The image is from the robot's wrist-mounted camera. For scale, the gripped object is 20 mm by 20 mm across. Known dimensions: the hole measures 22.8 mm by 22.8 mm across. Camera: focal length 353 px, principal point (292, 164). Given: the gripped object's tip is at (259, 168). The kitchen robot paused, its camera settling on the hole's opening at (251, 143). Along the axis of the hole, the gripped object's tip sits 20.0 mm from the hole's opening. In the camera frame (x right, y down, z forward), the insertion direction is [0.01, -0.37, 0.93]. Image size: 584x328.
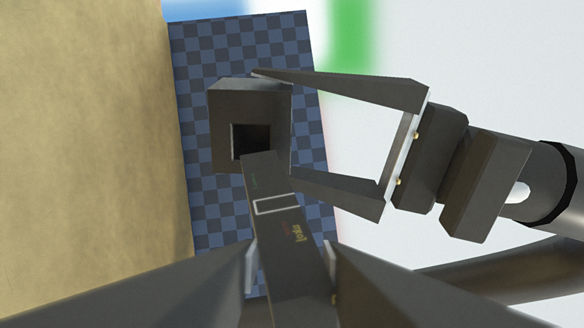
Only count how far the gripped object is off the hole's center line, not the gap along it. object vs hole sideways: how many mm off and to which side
9.1 mm, right
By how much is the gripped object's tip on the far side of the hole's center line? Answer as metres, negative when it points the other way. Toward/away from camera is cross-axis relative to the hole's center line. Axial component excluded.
+0.0056
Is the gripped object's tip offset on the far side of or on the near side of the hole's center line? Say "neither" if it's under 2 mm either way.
far side
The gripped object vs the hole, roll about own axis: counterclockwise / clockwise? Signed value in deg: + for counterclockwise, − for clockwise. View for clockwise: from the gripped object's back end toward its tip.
+7
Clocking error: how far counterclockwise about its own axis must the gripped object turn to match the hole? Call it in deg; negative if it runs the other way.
-7
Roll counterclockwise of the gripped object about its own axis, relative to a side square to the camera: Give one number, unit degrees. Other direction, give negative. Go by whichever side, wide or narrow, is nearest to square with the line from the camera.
-8
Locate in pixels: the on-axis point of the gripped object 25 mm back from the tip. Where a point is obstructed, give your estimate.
(266, 191)
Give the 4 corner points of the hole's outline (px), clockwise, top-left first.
(231, 124), (269, 125), (270, 161), (233, 160)
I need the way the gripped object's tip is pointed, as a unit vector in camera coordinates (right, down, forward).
[-0.22, -0.45, 0.87]
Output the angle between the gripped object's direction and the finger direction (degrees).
30
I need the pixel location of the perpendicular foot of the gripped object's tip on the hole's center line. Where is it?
(247, 154)
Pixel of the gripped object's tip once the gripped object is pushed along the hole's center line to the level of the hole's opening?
(263, 156)
